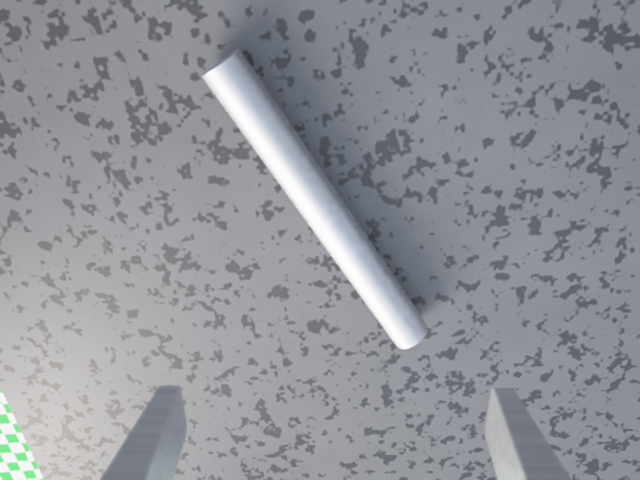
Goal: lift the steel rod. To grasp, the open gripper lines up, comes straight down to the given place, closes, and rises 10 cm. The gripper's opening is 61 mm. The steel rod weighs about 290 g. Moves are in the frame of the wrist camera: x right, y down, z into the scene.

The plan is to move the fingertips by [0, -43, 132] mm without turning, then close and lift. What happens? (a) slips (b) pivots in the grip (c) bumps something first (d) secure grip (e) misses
a

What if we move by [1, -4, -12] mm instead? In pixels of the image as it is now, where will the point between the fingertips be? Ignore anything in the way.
[340, 406]

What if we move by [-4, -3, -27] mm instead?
[316, 440]

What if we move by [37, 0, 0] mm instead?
[518, 407]

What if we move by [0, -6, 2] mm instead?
[334, 376]

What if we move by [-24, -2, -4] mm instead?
[212, 404]

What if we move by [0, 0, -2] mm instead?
[335, 410]

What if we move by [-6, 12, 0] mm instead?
[305, 468]
